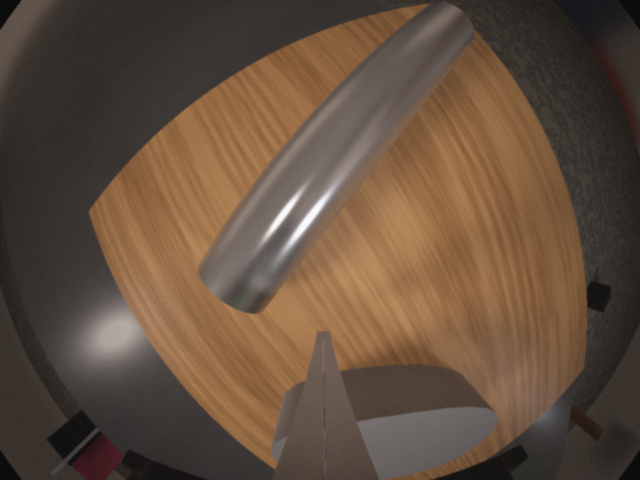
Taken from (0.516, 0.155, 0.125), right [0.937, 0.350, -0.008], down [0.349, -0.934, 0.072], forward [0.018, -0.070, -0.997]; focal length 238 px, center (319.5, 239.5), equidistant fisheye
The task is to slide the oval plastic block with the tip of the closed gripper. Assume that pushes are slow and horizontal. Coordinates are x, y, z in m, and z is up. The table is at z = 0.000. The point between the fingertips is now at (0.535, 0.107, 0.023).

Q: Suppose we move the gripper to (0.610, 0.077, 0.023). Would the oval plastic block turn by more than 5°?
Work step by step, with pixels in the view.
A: The push goes from (323, 335) to (421, 405).
In the view, it goes mostly right.
The center of mass is at (390, 425).
The push's line passes above the center of mass.
Pushing right, above the center of mass, turns it clockwise.
Answer: Yes.
